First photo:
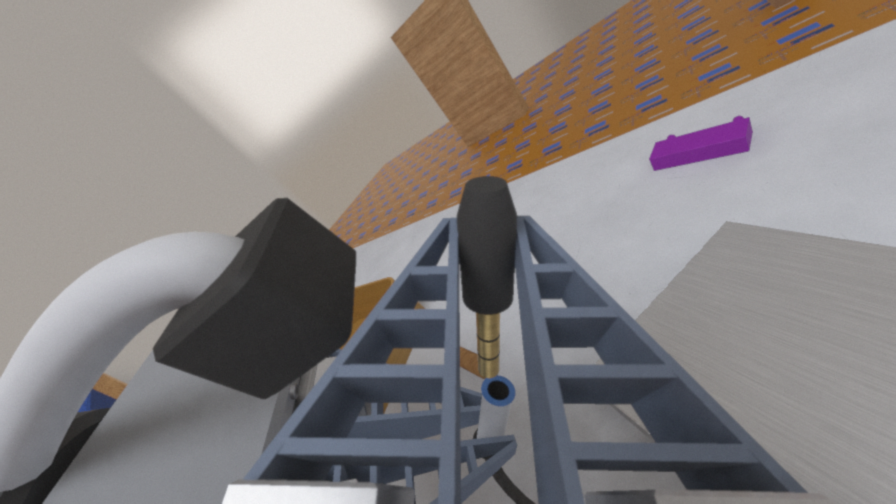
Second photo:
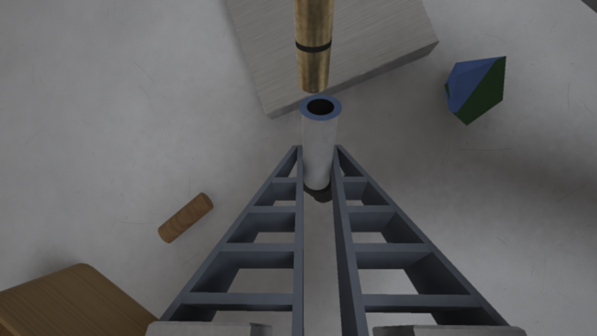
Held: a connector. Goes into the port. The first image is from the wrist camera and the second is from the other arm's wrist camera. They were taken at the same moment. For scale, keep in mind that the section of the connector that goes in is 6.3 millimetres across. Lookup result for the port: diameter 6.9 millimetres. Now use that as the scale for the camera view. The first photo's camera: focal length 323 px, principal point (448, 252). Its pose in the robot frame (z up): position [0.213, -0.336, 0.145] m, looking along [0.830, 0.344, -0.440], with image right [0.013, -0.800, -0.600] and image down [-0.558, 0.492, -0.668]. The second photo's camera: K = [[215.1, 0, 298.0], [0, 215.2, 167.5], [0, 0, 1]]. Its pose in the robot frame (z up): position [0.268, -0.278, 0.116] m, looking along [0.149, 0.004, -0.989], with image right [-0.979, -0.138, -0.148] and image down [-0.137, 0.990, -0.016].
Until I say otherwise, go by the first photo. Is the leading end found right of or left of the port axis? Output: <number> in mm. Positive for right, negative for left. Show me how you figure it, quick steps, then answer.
Leading end at (488, 370), port at (498, 390)
Gap along the axis ≈ 7.4 mm
Pushed straight in, it lands at (486, 385)
Its miss has a component of 12.1 px left
Scale that way ≈ 3.28 px/mm
Offset = 12.1 / 3.28 = 3.7 mm
So: -3.7
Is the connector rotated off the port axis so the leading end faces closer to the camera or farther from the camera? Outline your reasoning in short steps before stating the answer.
Leading end at (488, 370)
50 mm back along its center line: (486, 226)
If it were straight, that would be at (508, 225)
The difference has a component of 3.4 px closer to the camera
At about 2.28 px/mm, that's 3.4 / 2.28 = 1.5 mm
Its tail end leans asin(1.5 / 50) = 2° that way, so its leading end points farther from the camera
So: Farther
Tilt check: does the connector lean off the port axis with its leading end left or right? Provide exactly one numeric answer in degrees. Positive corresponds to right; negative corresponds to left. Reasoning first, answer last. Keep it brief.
Leading end at (488, 370)
50 mm back along its center line: (486, 226)
If it were straight, that would be at (508, 225)
The difference has a component of 21.0 px left
At about 4.7 px/mm, that's 21.0 / 4.7 = 4.5 mm
Its tail end leans asin(4.5 / 50) = 5° that way, so its leading end points right
So: 5
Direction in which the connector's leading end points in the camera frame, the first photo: [0.08, 0.82, 0.56]
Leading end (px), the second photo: (312, 86)
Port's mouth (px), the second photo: (320, 106)
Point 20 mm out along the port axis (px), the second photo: (325, 10)
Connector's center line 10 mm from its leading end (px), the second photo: (313, 37)
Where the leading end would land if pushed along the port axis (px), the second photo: (312, 114)
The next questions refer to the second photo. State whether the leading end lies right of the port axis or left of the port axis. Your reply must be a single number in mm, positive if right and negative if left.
-1.9
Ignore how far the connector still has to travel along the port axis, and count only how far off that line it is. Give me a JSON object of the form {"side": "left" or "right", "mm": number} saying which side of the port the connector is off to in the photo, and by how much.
{"side": "left", "mm": 1.9}
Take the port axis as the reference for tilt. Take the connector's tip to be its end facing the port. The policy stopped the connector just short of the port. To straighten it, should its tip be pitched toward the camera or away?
Its tip should be pitched toward the camera.
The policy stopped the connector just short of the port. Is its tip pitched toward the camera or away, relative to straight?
Its tip is pitched away from the camera.
